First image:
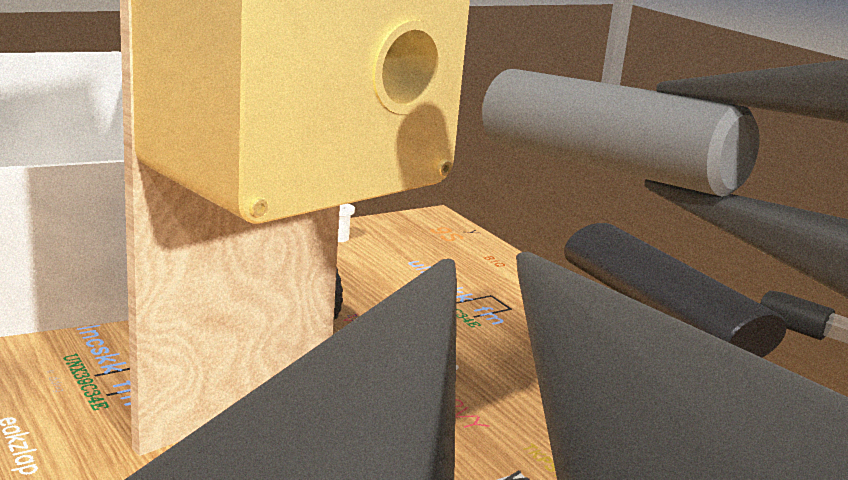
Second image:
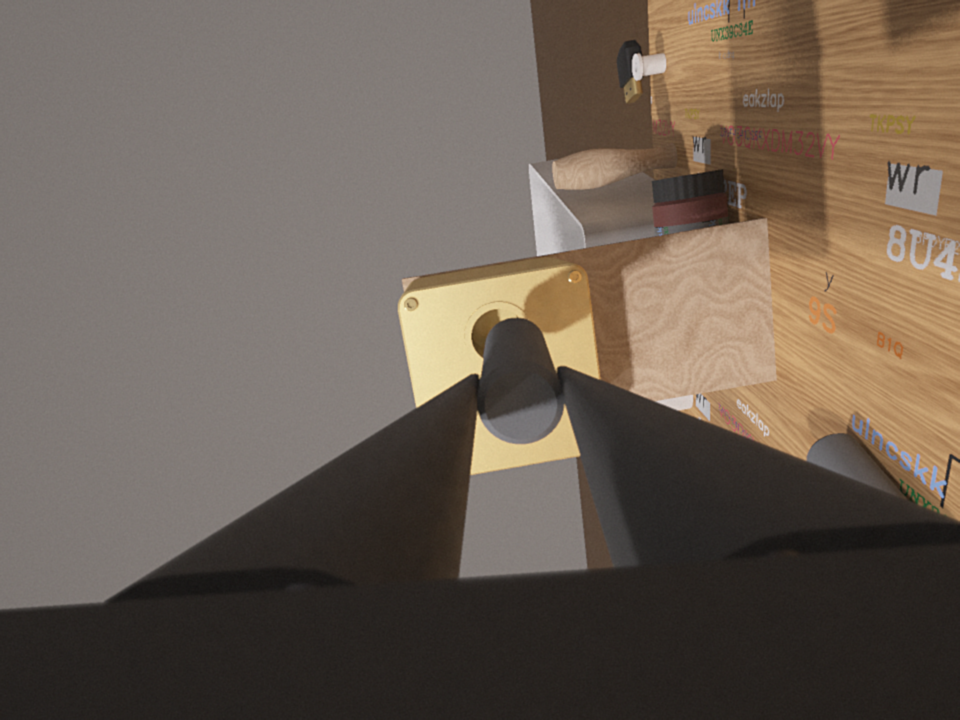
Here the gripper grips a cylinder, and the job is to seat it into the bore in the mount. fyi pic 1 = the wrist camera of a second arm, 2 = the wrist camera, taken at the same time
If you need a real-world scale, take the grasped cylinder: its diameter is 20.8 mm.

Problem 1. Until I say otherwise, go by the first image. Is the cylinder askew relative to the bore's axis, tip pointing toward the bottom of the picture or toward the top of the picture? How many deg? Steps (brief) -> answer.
Tip at [503, 106]
50 mm back along its center line: [660, 137]
If it were straight, that would be at [657, 156]
The difference has a component of 19.5 px toward the top of the picture
At about 4.27 px/mm, that's 19.5 / 4.27 = 4.6 mm
Its back end leans asin(4.6 / 50) = 5° that way, so its tip points toward the bottom of the picture
So: 5° down
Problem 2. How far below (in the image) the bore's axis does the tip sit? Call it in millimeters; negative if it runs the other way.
2.5
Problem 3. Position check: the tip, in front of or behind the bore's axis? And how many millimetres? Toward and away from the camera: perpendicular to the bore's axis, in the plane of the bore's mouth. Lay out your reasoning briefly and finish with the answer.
Tip at [503, 106], bore at [410, 67]
Gap along the axis ≈ 35.1 mm
Pushed straight in, it lands at [415, 78]
Its miss has a component of 7.2 px away from the viewer
Scale that way ≈ 2.42 px/mm
Offset = 7.2 / 2.42 = 3.0 mm
So: 3.0 mm behind
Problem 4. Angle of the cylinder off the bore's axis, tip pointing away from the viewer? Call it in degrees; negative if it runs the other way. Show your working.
If it were straight, the cylinder would be seen about 51° from end-on
It's seen about 49° from end-on
Its back end leans 51 - 49 = 2° toward the viewer, so its tip points away from the viewer
So: 2
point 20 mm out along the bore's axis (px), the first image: [459, 83]
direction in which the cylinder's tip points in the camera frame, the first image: [-0.69, -0.23, 0.68]
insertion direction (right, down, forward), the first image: [-0.68, -0.32, 0.65]
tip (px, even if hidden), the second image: [515, 346]
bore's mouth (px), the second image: [498, 336]
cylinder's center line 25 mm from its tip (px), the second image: [516, 362]
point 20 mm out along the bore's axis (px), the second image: [503, 345]
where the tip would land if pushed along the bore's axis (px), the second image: [505, 329]
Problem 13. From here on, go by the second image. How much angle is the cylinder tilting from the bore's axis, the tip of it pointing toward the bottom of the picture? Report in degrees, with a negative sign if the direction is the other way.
-1
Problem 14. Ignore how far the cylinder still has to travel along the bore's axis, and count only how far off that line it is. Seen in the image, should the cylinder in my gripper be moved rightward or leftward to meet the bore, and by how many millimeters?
Leftward, 2.9 mm
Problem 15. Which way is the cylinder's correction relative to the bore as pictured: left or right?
Left
